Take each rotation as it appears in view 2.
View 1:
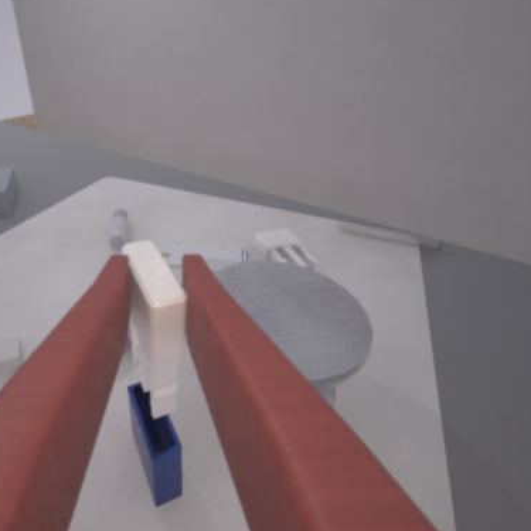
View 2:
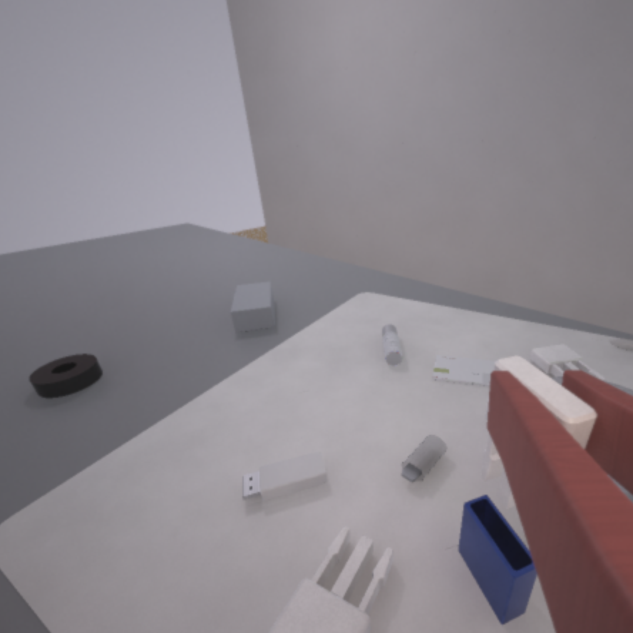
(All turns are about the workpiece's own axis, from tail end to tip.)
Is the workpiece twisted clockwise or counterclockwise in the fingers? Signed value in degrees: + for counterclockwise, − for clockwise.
19
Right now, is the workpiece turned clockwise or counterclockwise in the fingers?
counterclockwise
